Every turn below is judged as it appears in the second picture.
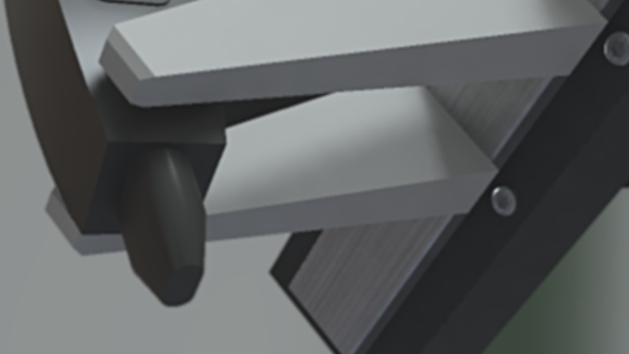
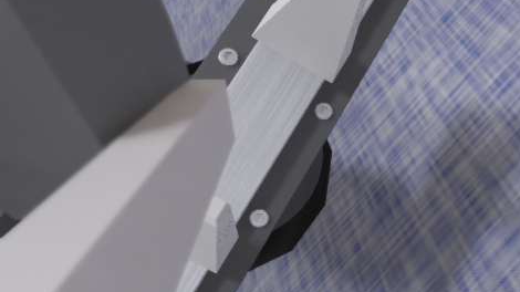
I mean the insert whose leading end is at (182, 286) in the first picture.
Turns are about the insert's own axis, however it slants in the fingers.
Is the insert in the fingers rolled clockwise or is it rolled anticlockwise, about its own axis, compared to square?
clockwise
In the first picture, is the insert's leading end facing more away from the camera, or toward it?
toward
